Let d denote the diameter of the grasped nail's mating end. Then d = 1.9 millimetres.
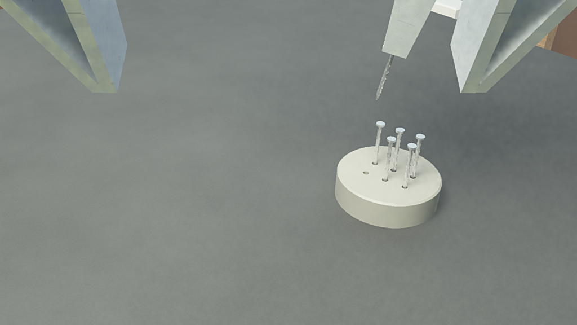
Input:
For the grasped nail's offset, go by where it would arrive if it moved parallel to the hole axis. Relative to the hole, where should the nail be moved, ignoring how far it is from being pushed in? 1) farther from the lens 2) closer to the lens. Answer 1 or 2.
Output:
2

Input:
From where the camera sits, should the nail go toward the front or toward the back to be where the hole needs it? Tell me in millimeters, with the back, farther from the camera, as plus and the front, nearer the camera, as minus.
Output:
-1.6 mm

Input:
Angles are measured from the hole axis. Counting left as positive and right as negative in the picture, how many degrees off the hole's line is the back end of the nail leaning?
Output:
-10°

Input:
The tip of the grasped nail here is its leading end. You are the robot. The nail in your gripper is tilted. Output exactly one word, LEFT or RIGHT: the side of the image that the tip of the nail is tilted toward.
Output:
LEFT
